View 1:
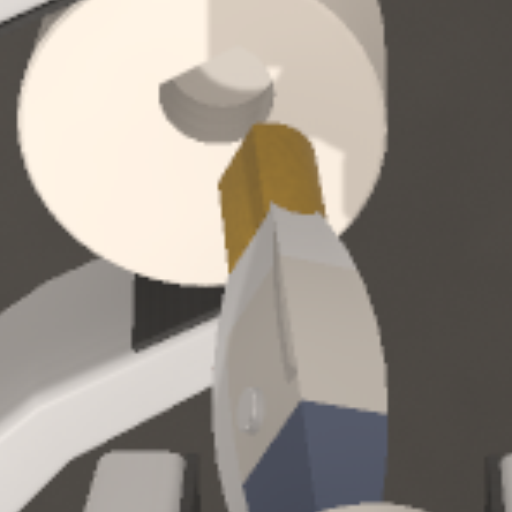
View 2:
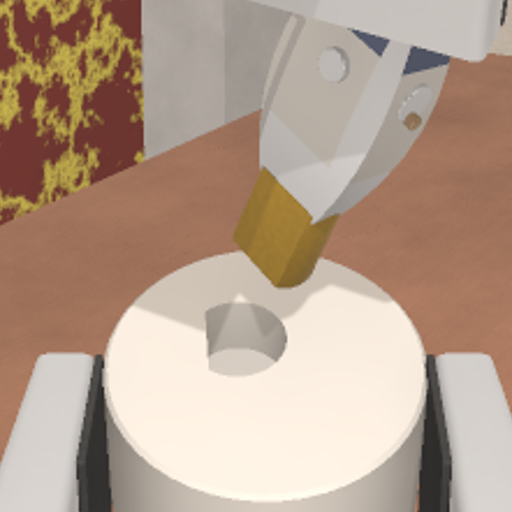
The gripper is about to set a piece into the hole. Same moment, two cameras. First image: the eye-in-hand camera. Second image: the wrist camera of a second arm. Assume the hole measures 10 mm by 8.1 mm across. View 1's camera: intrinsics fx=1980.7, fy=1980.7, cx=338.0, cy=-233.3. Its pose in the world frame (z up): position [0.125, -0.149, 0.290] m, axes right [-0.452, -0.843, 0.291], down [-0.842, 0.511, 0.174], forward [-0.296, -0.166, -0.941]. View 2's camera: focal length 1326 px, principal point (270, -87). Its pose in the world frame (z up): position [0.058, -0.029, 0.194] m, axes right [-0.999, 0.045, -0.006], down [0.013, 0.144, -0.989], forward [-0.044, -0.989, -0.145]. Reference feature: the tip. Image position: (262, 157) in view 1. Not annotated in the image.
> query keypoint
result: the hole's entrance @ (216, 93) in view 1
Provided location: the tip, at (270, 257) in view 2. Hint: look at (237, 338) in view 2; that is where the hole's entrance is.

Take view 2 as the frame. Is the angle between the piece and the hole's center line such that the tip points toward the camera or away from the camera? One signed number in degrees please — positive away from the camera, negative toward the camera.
-1
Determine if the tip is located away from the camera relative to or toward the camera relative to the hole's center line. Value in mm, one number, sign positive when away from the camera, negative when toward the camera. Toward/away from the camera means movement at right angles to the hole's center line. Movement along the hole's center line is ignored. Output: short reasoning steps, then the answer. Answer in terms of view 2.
View 2: tip at (270, 257), hole at (237, 338)
View 1: tip at (262, 157), hole at (216, 93)
Let g be the gap along the axis, d the offset away from view 2's camera, and s the offset to the right in view 2
s ≈ 3.3 mm
In view 2 it looks 7.7 mm out along the axis: 0.7 g + 0.72 d - 0.01 s = 7.7
In view 1 it looks 4.7 mm out along the axis: 0.49 g - 0.48 d + 0.73 s = 4.7
Solving: g = 7.8 mm, d = 3.2 mm
Answer: 3.2
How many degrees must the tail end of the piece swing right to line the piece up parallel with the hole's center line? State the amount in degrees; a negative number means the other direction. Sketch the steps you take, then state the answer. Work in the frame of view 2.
Tip at (270, 257)
20 mm back along its center line: (342, 101)
If it were straight, that would be at (272, 93)
The difference has a component of 70.1 px right
At about 10.71 px/mm, that's 70.1 / 10.71 = 6.5 mm
Its tail end leans asin(6.5 / 20) = 19° that way, so its tip points left
Answer: -19
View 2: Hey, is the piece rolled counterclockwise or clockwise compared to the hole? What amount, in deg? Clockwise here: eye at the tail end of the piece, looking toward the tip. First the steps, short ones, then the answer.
Across its tip, its midline runs from (245, 229) to (296, 286)
Matched to the hole, that would run from (267, 228) to (274, 287)
So it's rolled about 36° counterclockwise
Answer: Counterclockwise, 36 deg
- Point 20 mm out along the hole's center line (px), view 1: (198, 222)
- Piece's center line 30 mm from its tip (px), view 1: (308, 476)
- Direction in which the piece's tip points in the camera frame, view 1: [-0.14, -0.59, 0.79]
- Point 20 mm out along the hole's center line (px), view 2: (237, 181)
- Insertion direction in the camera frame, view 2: [-0.01, 0.88, 0.47]
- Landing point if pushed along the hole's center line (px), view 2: (270, 314)
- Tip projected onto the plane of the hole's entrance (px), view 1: (266, 110)
